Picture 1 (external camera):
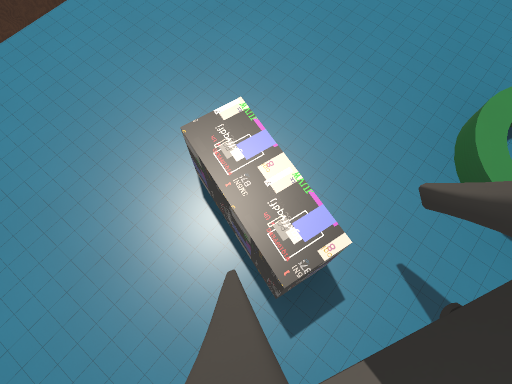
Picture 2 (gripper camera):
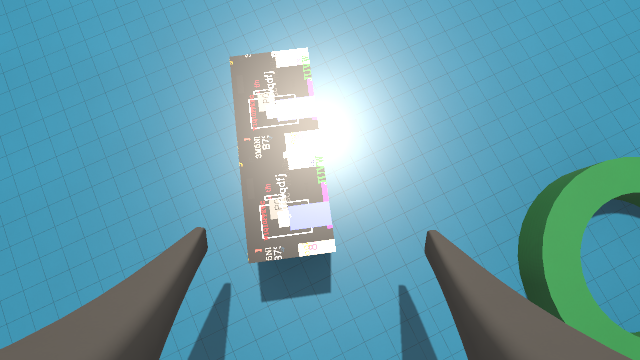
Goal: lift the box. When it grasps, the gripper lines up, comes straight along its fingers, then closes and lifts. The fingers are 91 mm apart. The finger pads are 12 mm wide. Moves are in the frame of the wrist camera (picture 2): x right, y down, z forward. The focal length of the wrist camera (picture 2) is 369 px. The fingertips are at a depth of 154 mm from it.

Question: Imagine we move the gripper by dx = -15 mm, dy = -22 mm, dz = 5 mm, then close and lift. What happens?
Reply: The fingers miss it, and close on air.

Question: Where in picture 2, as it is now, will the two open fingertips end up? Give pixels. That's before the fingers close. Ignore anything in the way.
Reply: (174, 185) and (386, 188)
